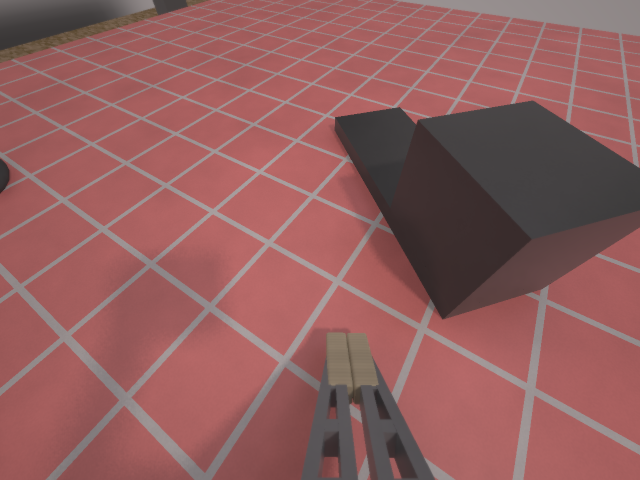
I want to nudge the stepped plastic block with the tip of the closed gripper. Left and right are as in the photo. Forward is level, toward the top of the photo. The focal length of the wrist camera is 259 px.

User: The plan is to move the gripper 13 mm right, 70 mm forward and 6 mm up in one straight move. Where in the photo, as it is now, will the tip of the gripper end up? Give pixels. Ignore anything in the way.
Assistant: (362, 208)

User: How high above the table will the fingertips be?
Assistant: 15 mm

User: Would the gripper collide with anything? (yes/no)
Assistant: no

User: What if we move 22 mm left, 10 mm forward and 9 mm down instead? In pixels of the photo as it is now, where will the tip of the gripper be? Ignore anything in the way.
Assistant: (296, 325)
